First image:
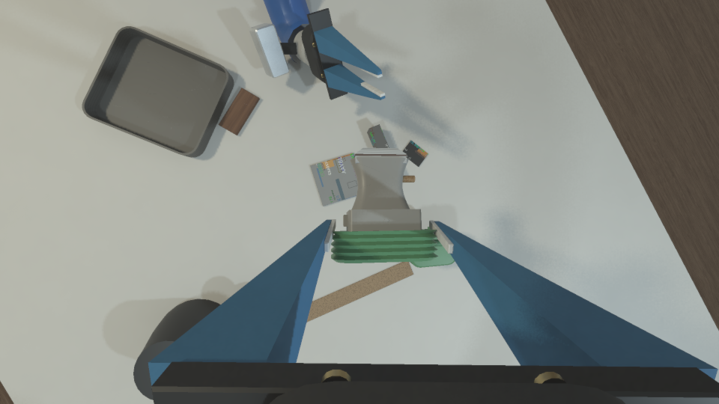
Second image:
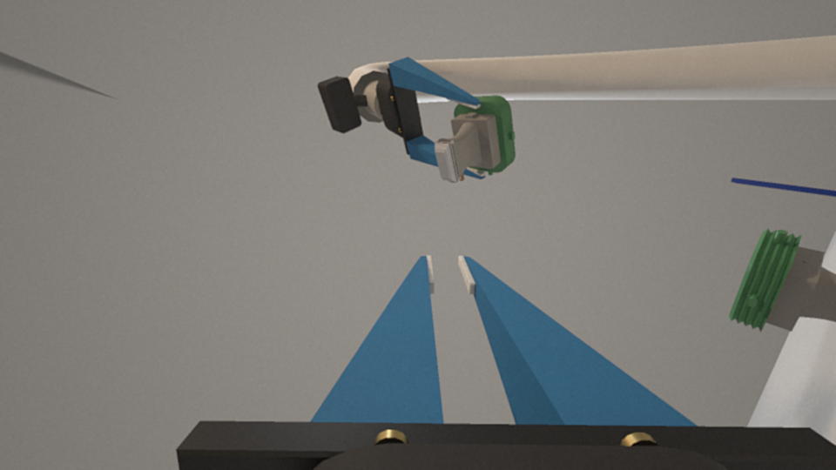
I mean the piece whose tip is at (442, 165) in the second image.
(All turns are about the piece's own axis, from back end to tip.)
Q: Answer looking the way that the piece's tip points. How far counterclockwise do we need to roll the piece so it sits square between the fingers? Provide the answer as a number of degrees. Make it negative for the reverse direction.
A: +6
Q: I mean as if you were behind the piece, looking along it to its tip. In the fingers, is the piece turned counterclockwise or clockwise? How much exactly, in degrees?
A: 6° clockwise
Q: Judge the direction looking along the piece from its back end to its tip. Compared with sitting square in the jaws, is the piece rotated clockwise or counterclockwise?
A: Clockwise
